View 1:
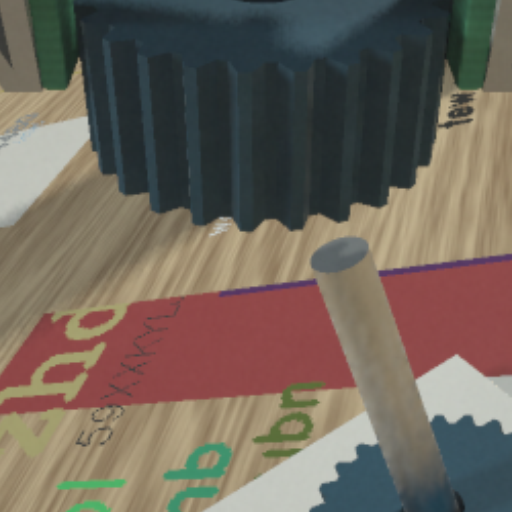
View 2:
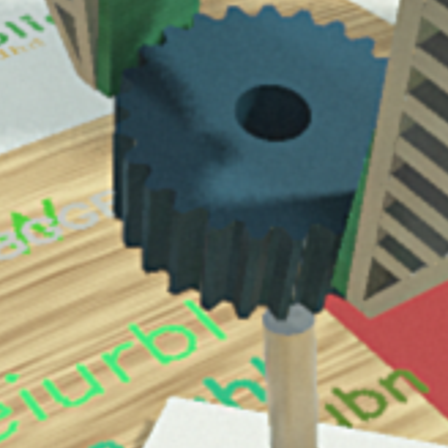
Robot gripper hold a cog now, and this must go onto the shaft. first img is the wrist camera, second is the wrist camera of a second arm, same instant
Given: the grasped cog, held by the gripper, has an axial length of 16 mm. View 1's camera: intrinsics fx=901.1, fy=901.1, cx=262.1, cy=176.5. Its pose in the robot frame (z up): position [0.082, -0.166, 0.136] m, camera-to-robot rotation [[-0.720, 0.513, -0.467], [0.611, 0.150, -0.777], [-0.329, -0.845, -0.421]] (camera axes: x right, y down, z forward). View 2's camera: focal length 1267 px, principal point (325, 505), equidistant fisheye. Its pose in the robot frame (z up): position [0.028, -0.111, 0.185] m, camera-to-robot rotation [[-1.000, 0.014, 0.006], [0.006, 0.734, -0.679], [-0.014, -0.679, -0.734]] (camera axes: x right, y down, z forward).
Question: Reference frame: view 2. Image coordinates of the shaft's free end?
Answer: (288, 318)
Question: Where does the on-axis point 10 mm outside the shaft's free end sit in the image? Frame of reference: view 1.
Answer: (312, 179)
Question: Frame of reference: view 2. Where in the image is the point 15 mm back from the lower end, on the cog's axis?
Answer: (272, 116)
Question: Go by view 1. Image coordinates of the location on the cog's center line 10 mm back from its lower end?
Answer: (263, 39)
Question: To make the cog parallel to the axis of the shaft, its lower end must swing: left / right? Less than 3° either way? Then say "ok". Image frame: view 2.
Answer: right
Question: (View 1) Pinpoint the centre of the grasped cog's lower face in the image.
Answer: (263, 127)
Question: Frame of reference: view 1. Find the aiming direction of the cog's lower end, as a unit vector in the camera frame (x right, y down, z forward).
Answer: [0.00, 0.82, 0.57]
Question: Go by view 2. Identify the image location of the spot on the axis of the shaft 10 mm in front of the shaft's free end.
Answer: (286, 255)
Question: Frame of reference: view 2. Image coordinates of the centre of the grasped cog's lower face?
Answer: (258, 198)
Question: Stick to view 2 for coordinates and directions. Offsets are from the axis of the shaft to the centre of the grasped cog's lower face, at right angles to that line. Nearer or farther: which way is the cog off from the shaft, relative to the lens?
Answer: Farther
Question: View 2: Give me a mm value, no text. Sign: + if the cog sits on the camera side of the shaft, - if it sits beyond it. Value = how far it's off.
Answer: -0.8
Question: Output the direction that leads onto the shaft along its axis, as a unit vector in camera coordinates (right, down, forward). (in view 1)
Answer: [0.33, 0.84, 0.42]
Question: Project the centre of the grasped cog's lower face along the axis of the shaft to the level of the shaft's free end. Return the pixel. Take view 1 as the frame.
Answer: (316, 268)
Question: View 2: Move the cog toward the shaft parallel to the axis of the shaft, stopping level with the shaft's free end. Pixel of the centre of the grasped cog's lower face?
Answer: (264, 315)
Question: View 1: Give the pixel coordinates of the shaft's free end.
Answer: (339, 254)
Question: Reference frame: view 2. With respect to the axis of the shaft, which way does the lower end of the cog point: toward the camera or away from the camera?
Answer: away
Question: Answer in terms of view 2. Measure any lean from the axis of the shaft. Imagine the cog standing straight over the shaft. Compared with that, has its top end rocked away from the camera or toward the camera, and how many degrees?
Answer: Toward the camera, 19 degrees.
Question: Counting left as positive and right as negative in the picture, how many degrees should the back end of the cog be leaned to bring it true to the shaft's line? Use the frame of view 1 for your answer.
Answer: 18°
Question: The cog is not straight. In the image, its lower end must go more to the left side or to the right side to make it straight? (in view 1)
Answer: right
